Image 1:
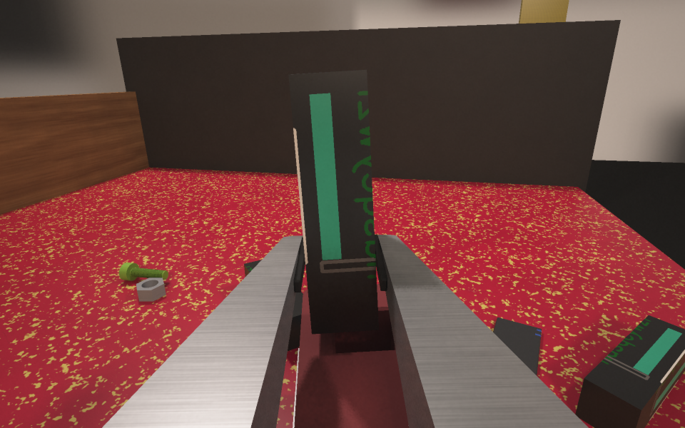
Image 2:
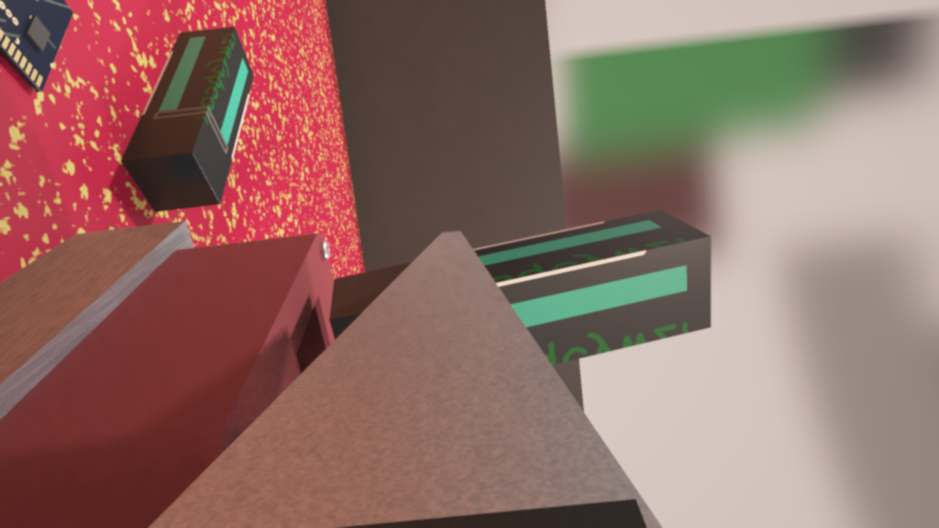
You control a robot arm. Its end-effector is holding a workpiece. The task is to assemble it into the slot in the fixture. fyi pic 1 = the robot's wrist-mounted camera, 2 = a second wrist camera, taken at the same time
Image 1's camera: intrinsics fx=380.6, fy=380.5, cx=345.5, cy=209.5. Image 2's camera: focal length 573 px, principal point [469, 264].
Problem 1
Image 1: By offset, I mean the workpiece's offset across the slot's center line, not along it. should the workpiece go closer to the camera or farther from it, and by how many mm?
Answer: farther from the camera, 3 mm
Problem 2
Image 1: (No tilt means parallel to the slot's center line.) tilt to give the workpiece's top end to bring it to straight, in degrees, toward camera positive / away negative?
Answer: +7°
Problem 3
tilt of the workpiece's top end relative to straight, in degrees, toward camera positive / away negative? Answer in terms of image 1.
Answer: -7°
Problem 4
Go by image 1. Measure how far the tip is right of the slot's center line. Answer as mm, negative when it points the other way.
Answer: -8
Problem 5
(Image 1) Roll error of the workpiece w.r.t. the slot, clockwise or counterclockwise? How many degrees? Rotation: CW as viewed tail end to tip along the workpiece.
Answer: 3 degrees clockwise
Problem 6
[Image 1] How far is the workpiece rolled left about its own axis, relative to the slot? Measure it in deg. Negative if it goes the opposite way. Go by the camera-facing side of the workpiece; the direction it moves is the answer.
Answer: +3
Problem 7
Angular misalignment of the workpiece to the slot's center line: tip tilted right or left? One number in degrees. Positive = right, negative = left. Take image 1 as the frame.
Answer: +3
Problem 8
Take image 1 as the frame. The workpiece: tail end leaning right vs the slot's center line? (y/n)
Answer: No
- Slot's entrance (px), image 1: [366, 327]
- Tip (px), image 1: [344, 315]
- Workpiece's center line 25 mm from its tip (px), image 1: [340, 253]
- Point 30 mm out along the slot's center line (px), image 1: [367, 259]
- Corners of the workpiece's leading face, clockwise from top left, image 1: [315, 303], [373, 299], [379, 330], [311, 334]
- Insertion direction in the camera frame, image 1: [0.01, 0.94, 0.33]
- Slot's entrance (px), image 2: [320, 370]
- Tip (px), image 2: [344, 342]
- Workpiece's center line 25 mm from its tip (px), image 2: [446, 319]
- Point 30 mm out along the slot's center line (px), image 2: [440, 355]
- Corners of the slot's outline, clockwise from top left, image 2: [318, 300], [338, 381], [322, 445], [298, 355]
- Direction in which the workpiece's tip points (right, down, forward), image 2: [-0.97, 0.21, -0.11]
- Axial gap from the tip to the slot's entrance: 8 mm
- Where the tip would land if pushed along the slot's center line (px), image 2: [311, 346]
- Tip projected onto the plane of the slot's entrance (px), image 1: [345, 332]
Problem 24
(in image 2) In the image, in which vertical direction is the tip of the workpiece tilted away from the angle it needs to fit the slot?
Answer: Down
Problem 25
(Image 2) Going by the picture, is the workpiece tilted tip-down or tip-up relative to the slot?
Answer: tip-down
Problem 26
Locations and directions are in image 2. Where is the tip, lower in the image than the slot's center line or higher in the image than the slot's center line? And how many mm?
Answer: 6 mm higher
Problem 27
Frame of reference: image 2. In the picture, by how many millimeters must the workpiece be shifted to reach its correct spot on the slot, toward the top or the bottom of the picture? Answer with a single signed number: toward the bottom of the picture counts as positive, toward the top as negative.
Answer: +6 mm
